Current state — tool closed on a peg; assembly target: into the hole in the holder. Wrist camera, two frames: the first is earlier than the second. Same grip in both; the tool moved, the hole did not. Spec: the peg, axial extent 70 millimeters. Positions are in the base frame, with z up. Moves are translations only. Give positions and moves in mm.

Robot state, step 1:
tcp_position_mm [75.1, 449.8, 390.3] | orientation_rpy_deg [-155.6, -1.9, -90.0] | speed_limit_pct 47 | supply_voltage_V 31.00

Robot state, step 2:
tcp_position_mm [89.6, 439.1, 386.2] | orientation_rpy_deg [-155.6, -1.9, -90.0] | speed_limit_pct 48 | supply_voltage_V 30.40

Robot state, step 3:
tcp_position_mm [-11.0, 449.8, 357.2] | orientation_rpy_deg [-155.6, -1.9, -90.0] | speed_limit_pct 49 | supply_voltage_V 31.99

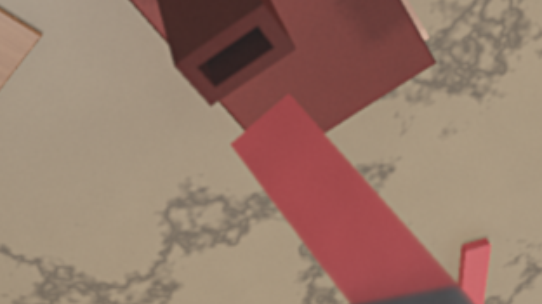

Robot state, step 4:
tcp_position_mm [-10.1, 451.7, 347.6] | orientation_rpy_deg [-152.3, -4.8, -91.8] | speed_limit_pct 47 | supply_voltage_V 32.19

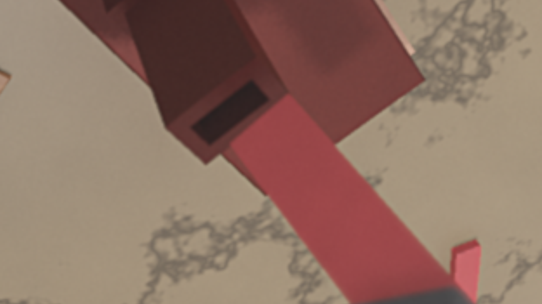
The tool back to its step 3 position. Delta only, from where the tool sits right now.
[-0.9, -1.9, 9.6]
